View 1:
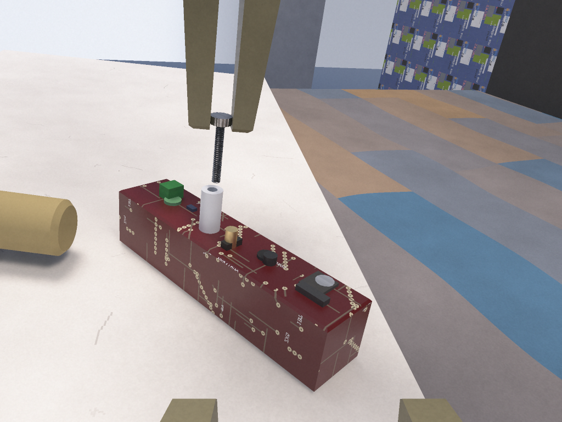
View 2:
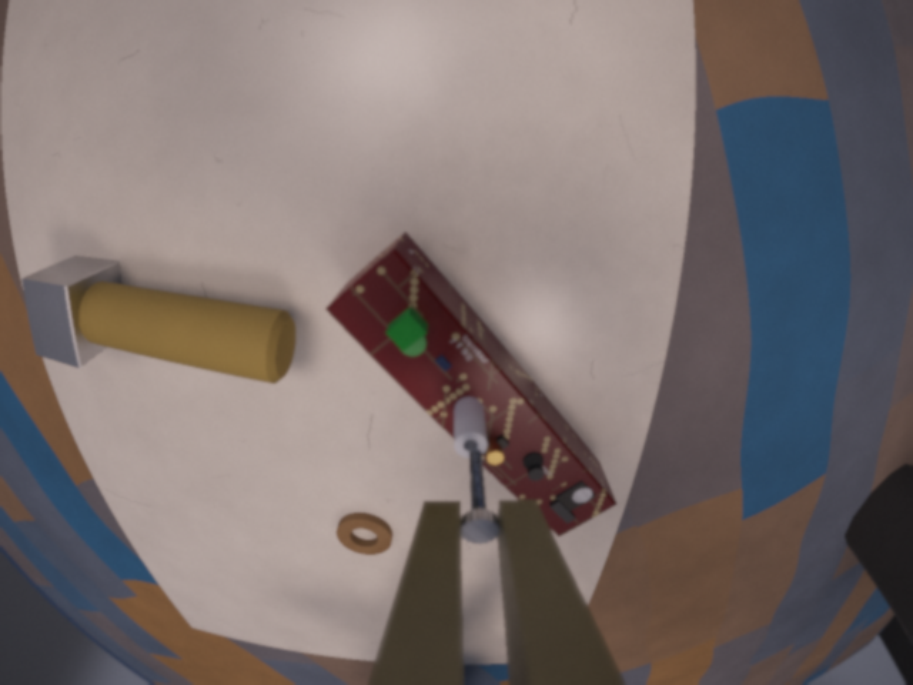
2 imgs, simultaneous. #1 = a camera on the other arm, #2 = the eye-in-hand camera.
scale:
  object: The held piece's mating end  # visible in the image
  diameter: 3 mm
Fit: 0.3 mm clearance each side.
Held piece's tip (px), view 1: (215, 181)
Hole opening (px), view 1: (212, 189)
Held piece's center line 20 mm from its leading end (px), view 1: (220, 124)
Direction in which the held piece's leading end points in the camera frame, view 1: [-0.13, 0.88, 0.45]
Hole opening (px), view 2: (470, 445)
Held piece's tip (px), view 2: (475, 453)
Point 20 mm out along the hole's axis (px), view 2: (473, 509)
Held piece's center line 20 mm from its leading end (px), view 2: (479, 520)
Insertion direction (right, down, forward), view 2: [0.00, -0.41, 0.91]
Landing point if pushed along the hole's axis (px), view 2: (475, 445)
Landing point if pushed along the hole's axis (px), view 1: (215, 189)
